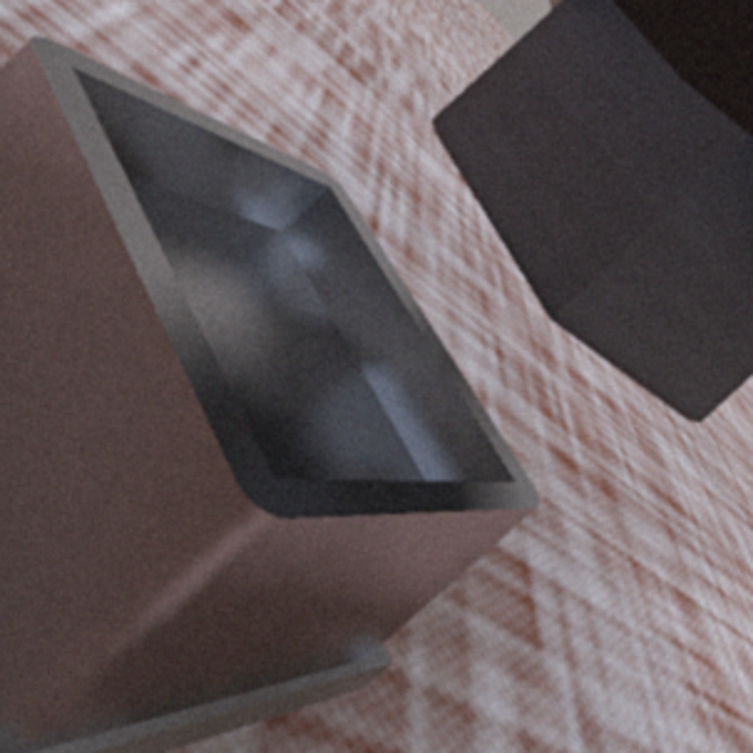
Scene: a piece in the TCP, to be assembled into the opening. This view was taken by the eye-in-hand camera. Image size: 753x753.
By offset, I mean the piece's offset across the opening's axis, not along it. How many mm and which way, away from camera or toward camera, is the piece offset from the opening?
23.1 mm away from the camera.
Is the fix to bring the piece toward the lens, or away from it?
Toward the lens, 23.1 mm.
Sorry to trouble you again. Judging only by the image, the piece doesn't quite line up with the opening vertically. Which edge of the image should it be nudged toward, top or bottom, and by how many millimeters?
Top, 14.6 mm
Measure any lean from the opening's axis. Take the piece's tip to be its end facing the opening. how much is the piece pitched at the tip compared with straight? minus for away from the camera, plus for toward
+3°
